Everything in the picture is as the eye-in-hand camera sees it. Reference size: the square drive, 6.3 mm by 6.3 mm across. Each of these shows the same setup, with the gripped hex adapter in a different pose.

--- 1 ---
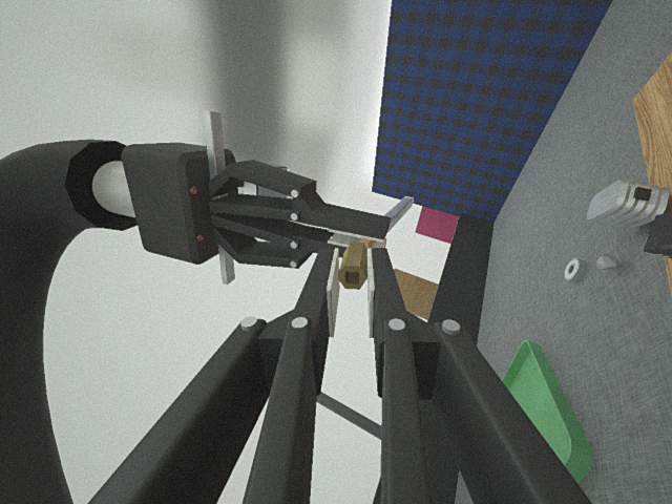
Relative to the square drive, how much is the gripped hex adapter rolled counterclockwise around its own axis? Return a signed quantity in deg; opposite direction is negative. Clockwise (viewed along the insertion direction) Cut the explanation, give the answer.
8

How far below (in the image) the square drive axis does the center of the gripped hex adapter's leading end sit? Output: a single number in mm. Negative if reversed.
0.0

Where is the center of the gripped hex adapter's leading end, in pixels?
[356, 252]

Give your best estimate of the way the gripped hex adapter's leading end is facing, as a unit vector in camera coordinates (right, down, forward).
[0.12, -0.39, 0.91]

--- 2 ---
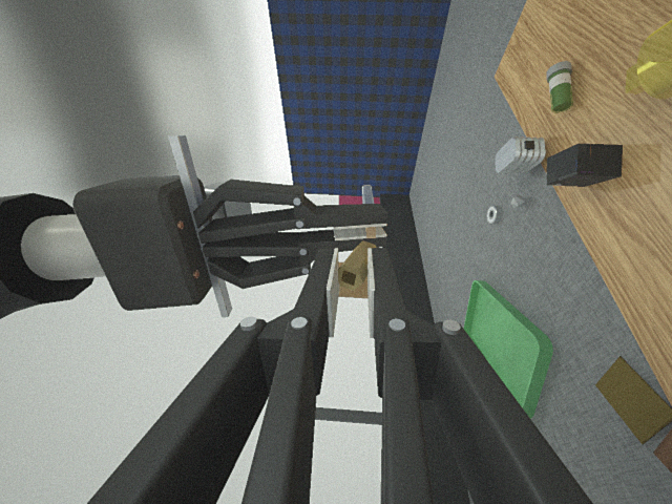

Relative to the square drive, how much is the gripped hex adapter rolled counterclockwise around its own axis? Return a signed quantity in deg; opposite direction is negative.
-12

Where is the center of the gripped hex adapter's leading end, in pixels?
[367, 251]

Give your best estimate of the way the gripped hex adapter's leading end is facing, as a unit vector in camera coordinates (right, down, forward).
[0.37, -0.40, 0.84]
